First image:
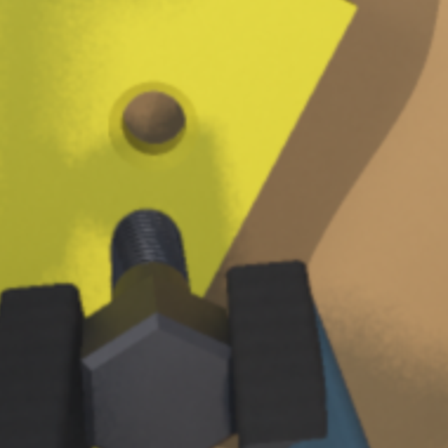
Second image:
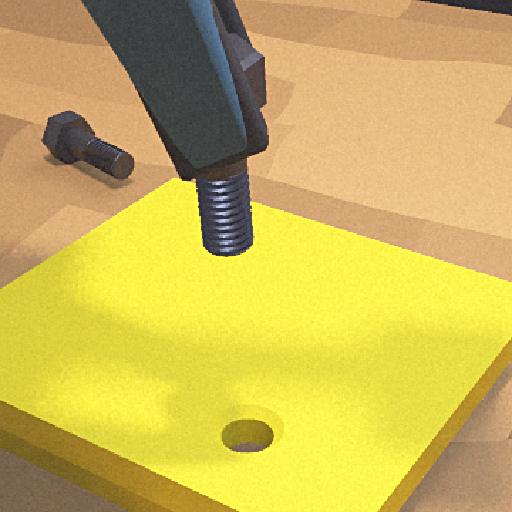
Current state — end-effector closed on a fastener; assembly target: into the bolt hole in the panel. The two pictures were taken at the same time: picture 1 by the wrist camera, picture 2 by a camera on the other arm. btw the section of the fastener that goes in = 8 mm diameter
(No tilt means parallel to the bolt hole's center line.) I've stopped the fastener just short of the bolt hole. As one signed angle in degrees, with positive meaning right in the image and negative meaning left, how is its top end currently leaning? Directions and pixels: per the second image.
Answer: -4°
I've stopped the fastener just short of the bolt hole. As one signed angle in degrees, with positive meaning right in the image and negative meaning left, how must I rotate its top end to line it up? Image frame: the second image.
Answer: 4°
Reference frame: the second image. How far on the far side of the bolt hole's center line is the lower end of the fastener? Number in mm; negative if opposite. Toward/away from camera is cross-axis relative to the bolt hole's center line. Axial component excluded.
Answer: 0
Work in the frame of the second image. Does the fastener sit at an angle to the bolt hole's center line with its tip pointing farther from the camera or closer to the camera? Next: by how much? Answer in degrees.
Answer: 4° farther
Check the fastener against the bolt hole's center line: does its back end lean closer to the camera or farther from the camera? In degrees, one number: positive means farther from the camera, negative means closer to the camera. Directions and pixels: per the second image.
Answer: -4
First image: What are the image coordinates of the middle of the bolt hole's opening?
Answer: (153, 126)
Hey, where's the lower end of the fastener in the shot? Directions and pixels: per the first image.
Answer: (146, 241)
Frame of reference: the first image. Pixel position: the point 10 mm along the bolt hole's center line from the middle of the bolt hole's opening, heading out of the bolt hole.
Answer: (150, 146)
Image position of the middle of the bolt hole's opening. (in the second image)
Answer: (247, 428)
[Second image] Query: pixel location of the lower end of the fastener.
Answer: (228, 243)
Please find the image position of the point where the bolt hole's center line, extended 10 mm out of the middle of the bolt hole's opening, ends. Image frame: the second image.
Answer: (247, 383)
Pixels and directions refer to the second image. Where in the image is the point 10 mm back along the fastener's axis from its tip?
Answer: (222, 185)
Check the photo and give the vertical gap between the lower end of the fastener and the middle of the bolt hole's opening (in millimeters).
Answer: 37
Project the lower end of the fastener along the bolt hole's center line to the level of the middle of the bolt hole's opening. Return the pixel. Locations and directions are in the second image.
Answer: (232, 428)
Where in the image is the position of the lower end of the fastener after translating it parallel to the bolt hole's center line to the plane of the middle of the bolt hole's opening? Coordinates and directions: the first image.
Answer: (156, 144)
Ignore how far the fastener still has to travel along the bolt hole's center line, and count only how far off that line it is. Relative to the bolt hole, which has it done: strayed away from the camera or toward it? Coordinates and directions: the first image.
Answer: away
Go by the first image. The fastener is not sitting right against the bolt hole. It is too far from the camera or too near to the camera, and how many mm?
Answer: Too far from the camera, by 2 mm.
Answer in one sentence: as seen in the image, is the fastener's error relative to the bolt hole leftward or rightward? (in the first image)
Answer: Its error is rightward.
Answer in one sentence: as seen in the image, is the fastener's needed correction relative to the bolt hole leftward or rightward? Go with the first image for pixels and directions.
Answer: Its needed correction is leftward.
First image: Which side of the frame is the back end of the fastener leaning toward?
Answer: Right
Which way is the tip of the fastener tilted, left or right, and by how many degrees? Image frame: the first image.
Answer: Left, 5 degrees
